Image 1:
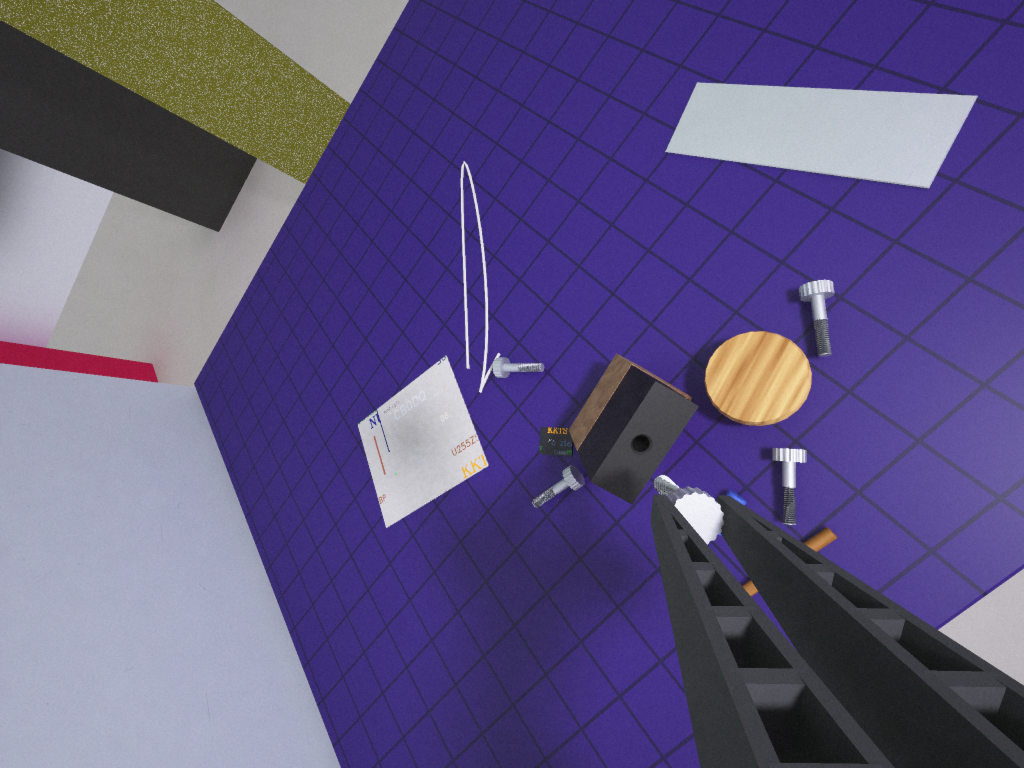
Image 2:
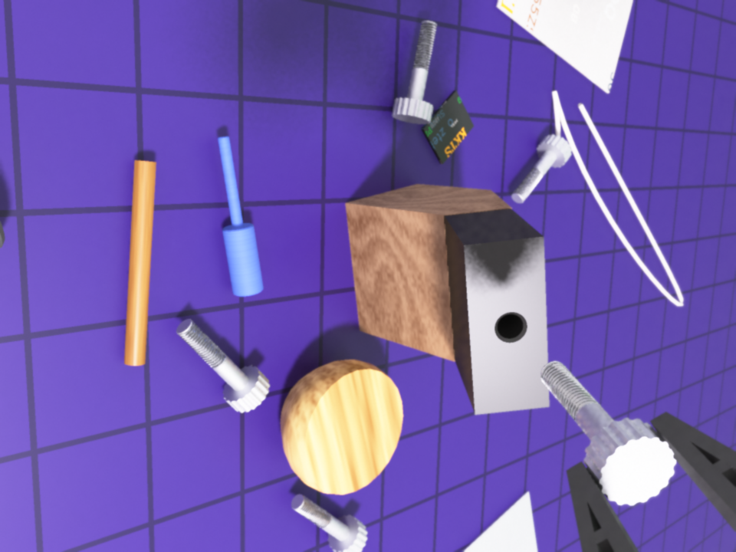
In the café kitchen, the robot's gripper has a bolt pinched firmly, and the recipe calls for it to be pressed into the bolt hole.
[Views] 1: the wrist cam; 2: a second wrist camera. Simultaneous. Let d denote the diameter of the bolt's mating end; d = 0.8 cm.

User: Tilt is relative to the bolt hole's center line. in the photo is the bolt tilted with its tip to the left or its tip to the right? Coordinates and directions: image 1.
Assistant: right
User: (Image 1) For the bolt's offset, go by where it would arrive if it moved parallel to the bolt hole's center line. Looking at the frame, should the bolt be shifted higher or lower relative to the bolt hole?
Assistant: Higher
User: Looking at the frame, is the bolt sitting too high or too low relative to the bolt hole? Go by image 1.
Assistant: Too low
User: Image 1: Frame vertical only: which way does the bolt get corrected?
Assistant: Toward the top
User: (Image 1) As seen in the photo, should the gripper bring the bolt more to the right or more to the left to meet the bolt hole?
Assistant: It should bring it more to the right.
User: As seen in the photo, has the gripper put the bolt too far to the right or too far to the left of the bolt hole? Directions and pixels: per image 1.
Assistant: It has put it too far to the left.
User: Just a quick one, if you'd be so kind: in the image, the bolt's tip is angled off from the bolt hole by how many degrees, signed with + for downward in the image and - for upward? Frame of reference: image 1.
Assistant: +9°
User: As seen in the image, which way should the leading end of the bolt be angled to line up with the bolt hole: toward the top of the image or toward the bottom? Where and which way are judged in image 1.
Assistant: top
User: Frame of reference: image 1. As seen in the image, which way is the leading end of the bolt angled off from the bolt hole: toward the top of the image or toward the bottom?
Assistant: bottom
